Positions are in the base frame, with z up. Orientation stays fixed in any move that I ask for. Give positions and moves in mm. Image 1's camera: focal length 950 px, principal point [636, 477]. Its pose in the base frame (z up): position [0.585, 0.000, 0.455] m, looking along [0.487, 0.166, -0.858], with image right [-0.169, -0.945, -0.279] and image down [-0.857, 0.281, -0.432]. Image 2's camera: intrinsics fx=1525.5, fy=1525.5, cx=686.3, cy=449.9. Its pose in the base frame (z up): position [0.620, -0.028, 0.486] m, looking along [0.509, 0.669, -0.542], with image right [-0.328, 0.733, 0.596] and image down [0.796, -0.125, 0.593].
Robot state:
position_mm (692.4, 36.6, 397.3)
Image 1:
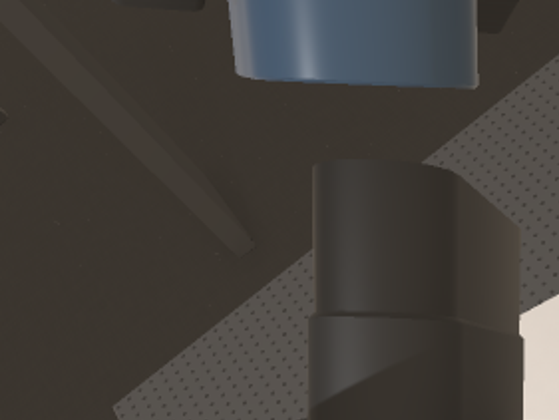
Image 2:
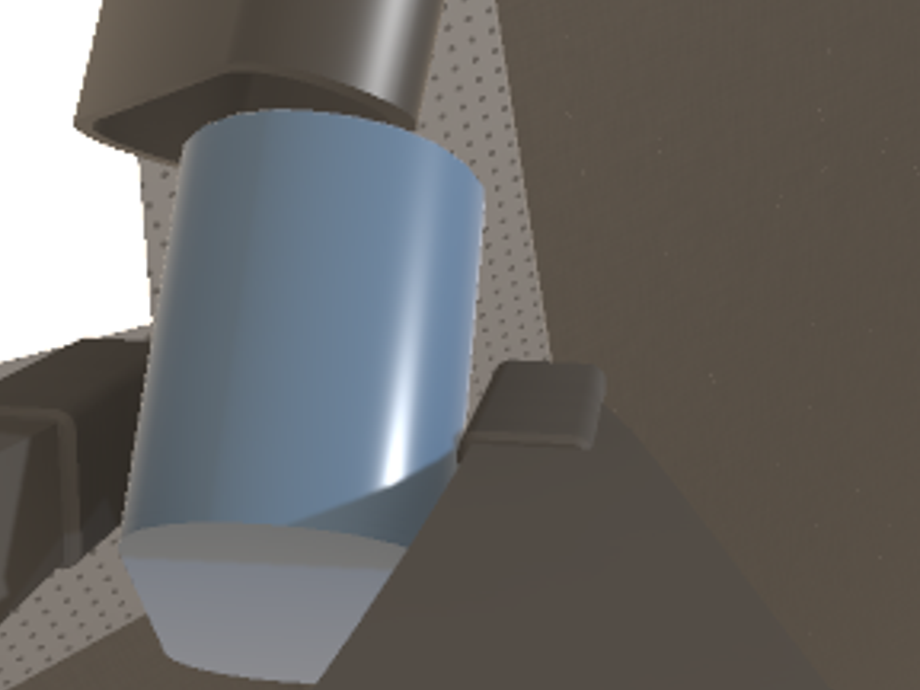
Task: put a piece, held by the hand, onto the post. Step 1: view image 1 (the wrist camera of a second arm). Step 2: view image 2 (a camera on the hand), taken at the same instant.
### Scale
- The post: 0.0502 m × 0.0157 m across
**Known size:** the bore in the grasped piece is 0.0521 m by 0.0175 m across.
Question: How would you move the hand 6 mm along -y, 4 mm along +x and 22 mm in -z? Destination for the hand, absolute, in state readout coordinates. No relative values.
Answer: (696.4, 30.6, 375.3)
